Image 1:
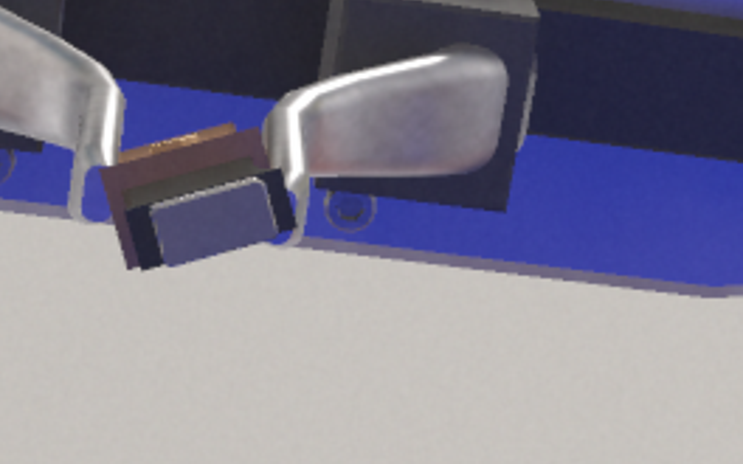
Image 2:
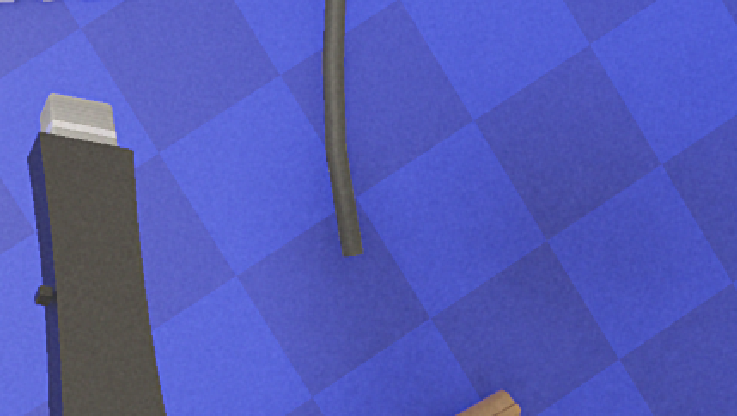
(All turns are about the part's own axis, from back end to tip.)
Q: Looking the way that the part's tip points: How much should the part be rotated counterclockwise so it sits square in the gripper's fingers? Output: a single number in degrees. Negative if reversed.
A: +22.8

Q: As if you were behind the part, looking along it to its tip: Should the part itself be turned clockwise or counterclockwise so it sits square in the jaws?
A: counterclockwise

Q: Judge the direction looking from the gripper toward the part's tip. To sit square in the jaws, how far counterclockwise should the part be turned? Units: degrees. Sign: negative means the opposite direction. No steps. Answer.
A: +22.8

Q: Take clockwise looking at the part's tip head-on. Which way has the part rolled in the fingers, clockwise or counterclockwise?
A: counterclockwise
